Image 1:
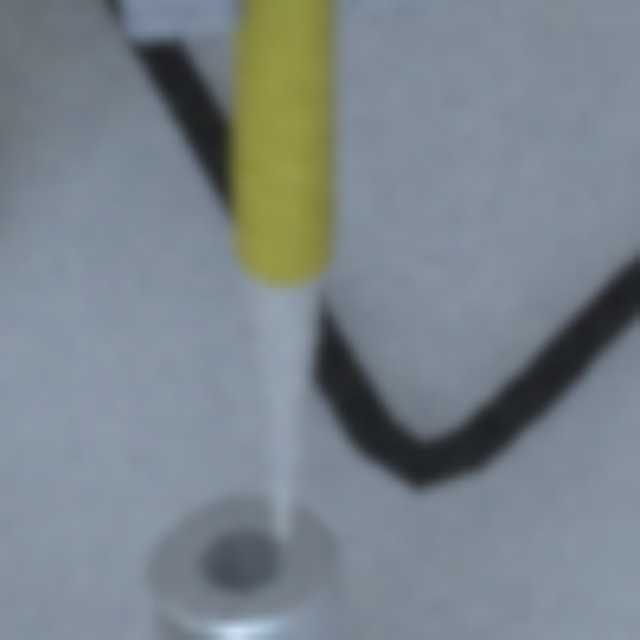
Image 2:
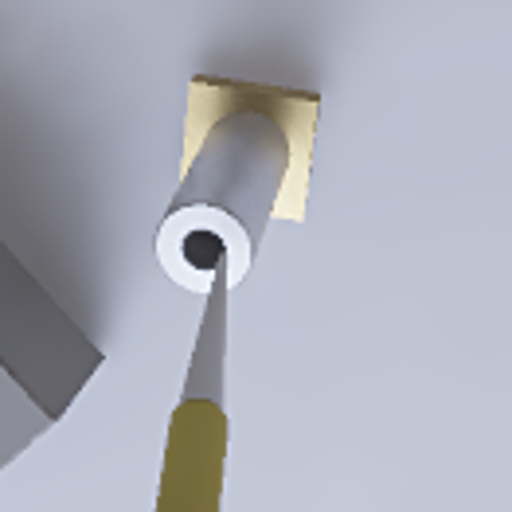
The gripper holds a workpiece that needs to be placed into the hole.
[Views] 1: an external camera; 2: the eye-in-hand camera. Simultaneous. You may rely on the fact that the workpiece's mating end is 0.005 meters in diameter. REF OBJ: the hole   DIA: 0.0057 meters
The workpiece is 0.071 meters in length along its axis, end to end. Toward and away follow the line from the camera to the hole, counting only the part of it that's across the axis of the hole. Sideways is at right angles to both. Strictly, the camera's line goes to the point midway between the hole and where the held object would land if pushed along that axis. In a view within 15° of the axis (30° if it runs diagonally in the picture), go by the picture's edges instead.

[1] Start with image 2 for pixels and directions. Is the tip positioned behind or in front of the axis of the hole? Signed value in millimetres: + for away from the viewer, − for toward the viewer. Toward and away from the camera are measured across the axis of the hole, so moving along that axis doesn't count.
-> -1.4
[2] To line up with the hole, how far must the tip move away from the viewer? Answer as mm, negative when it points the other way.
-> +1.4
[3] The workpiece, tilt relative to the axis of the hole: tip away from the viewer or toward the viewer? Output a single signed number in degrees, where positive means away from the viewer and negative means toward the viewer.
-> -6
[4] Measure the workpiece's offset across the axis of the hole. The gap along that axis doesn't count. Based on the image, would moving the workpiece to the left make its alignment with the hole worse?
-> No
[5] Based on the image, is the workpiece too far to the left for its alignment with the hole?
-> No
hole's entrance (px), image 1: (242, 560)
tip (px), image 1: (283, 533)
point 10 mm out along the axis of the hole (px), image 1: (228, 454)
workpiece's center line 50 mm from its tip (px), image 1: (285, 53)
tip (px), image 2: (223, 255)
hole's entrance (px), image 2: (203, 249)
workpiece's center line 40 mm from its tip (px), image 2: (191, 484)
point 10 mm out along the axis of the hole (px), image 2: (187, 287)
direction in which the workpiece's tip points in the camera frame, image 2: [-0.08, -0.50, 0.86]
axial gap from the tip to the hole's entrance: 1.9 mm
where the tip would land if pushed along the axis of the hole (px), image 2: (226, 248)
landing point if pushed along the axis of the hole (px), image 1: (286, 553)
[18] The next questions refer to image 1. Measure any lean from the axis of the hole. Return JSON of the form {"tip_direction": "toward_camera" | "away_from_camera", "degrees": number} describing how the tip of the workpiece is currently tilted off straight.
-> {"tip_direction": "away_from_camera", "degrees": 8}
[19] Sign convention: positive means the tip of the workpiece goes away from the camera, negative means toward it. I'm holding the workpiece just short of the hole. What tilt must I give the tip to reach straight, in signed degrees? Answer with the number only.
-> -8
